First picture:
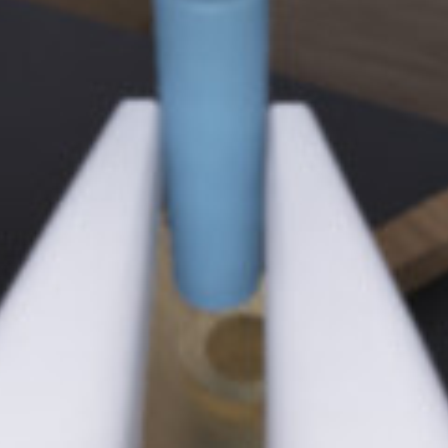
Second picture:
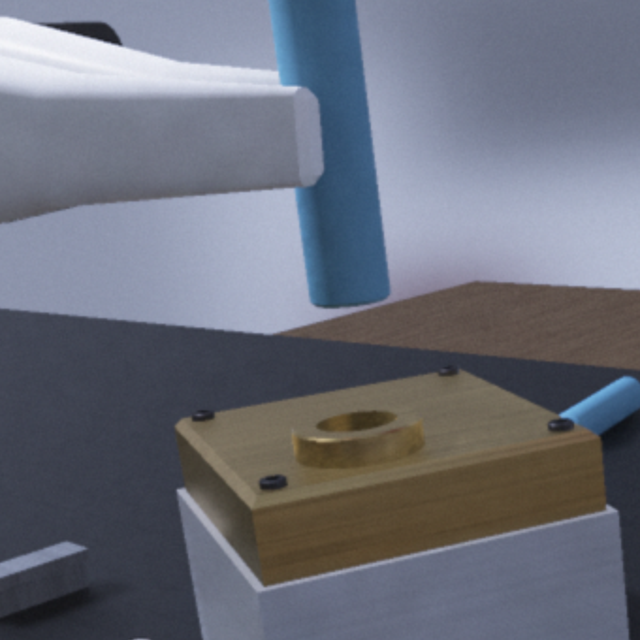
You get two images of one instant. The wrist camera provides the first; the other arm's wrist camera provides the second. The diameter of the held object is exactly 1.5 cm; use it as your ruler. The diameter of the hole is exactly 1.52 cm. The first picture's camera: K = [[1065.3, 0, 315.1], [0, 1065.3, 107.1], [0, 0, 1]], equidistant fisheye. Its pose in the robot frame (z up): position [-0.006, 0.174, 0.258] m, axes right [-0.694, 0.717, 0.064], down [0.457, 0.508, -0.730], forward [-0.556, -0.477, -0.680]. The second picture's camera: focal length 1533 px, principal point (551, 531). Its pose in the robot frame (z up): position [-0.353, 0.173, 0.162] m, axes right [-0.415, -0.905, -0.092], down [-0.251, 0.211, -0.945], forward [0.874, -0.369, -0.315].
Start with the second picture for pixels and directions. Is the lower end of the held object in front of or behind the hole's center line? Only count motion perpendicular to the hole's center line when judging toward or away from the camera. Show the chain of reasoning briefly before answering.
The second picture: tip at (351, 301), hole at (356, 421)
The first picture: tip at (217, 277), hole at (246, 347)
Let g be the gap along the axis, d the offset away from the second picture's camera, and s the offset to the right in the second picture
s ≈ 2.0 mm
In the second picture it looks 22.0 mm out along the axis: 0.97 g + 0.23 d = 22.0
In the first picture it looks -5.1 mm across the axis (right is positive): -0.88 d - 0.48 s = -5.1
Solving: g = 21.6 mm, d = 4.7 mm
Answer: Behind
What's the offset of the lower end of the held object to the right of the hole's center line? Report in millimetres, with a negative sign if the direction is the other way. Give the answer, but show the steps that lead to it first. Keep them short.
Tip at (351, 301), hole at (356, 421)
Gap along the axis ≈ 21.4 mm
Pushed straight in, it lands at (366, 414)
Its miss has a component of 10.6 px to the right
Scale that way ≈ 5.36 px/mm
Offset = 10.6 / 5.36 = 2.0 mm
Answer: 2.0
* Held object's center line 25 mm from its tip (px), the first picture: (214, 176)
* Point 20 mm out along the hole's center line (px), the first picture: (247, 281)
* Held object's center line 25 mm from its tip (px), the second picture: (333, 163)
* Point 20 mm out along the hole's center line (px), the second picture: (342, 315)
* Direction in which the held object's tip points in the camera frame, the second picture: [0.09, 0.95, 0.30]
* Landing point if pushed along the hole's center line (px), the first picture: (218, 348)
